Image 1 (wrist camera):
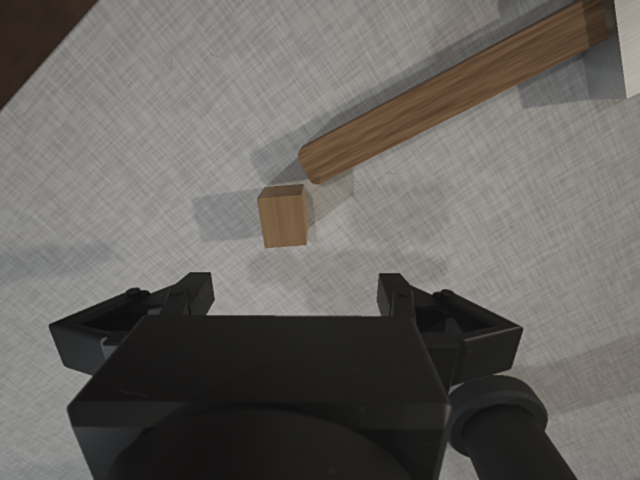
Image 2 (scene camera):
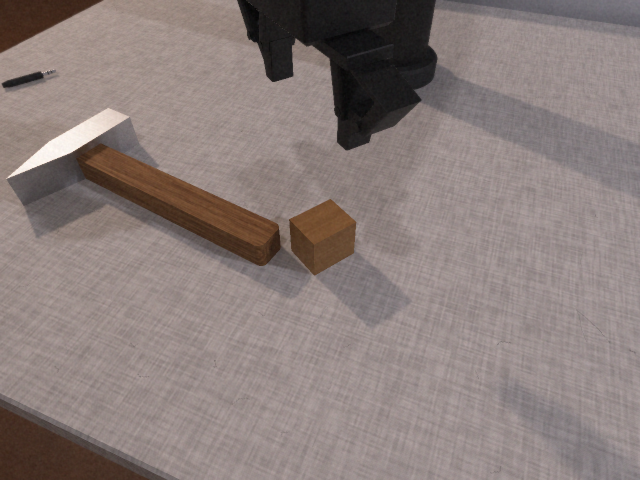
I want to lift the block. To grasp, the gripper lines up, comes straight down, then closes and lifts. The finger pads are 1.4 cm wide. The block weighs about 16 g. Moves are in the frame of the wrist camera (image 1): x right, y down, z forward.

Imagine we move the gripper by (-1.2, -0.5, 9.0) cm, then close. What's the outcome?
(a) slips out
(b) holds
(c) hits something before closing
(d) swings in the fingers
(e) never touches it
e

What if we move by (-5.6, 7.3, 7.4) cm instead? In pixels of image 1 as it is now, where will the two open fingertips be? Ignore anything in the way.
(163, 383) and (269, 384)

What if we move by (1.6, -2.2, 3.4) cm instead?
(264, 234) and (395, 235)

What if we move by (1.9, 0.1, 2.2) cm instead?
(268, 281) and (409, 282)

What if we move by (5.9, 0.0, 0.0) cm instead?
(355, 286) and (519, 287)

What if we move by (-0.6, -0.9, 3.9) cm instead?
(225, 258) and (352, 259)

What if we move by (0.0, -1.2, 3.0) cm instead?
(232, 255) and (366, 255)

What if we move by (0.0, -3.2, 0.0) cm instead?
(213, 210) and (377, 211)

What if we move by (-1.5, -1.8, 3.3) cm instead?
(204, 242) and (336, 243)
